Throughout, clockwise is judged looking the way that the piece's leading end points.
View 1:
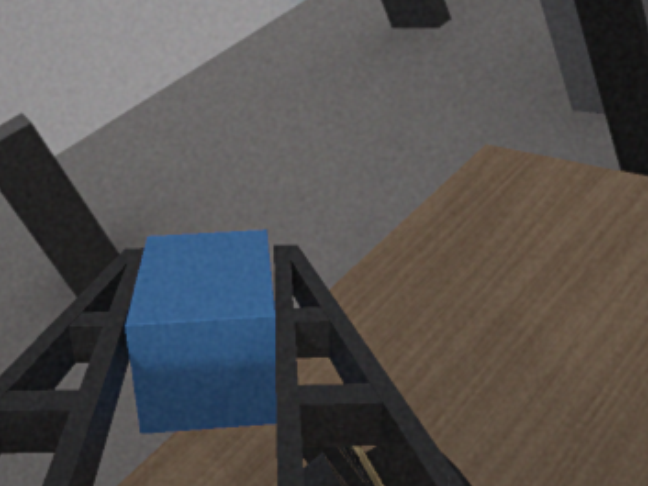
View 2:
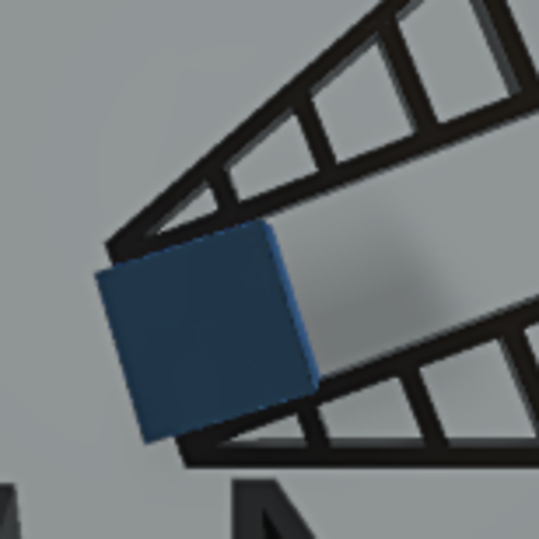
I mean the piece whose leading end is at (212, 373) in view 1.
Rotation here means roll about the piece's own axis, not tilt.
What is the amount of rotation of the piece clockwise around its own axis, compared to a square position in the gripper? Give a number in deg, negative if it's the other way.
-3
